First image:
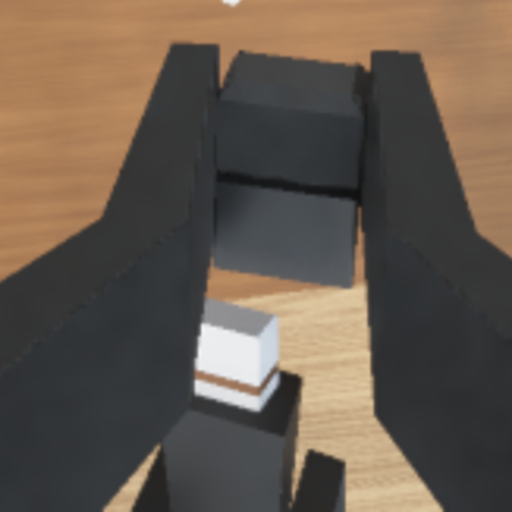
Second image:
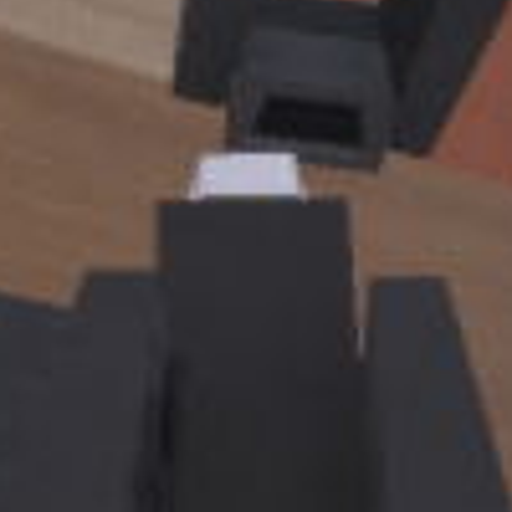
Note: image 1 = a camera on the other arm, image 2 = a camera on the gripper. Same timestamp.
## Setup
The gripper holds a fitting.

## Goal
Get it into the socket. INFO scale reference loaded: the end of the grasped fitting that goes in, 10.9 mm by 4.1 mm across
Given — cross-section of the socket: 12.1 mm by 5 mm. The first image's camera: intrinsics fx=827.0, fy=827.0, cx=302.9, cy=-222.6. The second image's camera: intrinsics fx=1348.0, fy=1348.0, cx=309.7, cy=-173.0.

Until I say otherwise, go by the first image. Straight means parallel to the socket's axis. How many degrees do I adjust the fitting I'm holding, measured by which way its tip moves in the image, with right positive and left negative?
2°

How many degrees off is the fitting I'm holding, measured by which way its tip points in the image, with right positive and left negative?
-2°

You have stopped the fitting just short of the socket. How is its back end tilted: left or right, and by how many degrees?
Right, 2°

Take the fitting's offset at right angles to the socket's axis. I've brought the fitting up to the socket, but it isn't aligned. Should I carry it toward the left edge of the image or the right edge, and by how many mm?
The right edge, 6.5 mm

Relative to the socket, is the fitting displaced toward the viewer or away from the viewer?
Away from the viewer
